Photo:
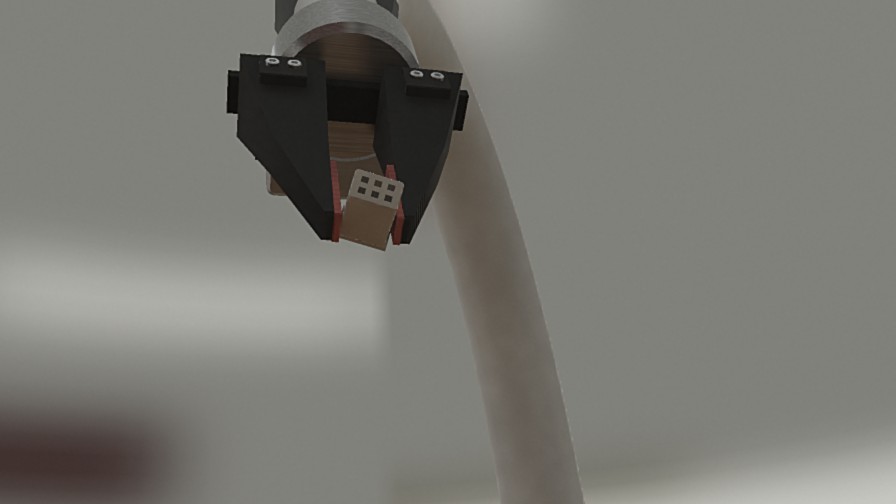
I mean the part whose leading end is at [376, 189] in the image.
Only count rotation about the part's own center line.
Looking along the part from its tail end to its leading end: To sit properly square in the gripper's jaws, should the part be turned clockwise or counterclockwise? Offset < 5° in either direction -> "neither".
Clockwise

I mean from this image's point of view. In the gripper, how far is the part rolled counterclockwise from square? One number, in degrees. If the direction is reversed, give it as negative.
-15
